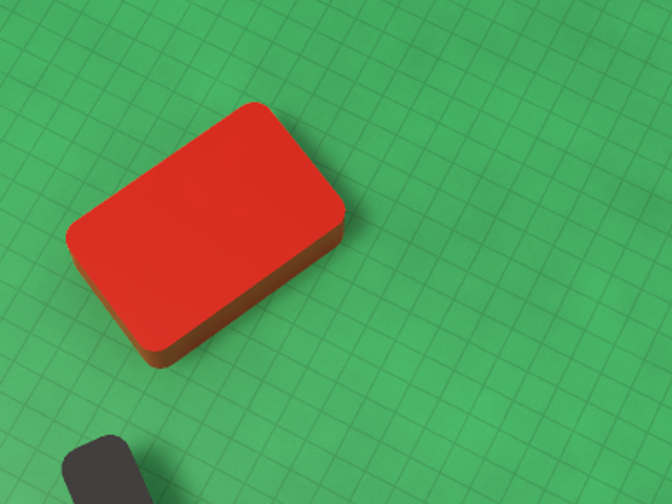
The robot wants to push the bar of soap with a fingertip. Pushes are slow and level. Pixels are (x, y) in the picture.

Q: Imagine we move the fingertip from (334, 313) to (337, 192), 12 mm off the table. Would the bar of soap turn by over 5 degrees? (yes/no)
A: yes

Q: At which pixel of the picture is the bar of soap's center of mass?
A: (207, 234)

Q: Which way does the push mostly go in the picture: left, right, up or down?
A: up
